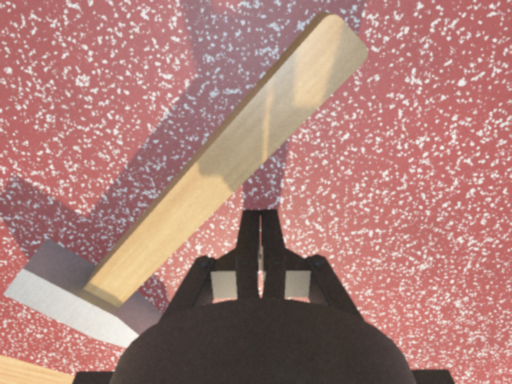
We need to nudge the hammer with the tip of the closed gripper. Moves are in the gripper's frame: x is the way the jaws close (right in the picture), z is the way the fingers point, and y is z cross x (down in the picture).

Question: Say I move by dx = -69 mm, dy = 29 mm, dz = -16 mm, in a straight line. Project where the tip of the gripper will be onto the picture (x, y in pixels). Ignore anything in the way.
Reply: [118, 290]

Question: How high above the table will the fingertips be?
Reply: 20 mm

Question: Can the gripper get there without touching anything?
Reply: No
